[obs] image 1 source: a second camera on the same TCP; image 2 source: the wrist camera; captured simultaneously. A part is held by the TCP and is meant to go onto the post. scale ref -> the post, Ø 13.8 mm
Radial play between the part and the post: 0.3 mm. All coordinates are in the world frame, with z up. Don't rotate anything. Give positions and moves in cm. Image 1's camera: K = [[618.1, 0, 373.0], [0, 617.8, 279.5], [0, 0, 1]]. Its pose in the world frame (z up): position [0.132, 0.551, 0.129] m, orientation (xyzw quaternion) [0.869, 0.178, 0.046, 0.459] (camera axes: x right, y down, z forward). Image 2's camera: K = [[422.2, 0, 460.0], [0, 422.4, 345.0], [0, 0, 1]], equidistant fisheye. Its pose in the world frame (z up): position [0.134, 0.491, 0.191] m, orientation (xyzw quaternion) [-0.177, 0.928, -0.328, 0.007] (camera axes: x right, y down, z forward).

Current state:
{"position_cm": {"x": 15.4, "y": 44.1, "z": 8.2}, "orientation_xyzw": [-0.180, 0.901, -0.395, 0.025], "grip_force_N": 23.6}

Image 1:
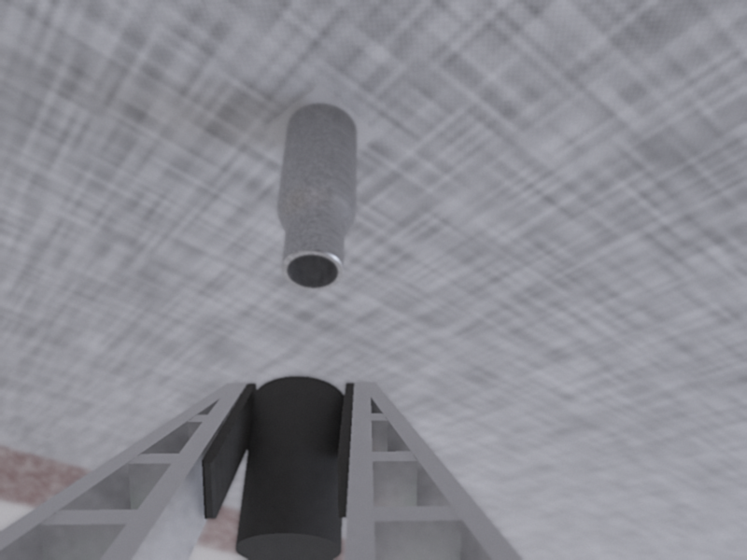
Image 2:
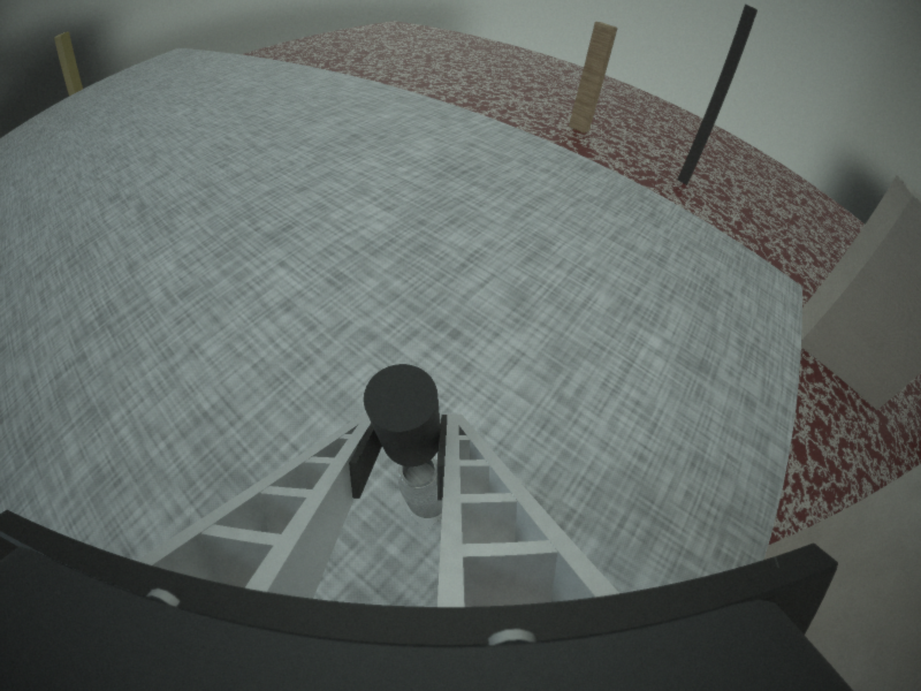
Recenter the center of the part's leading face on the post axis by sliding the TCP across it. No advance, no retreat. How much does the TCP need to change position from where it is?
{"x": 0.1, "y": 0.0, "z": 0.0}
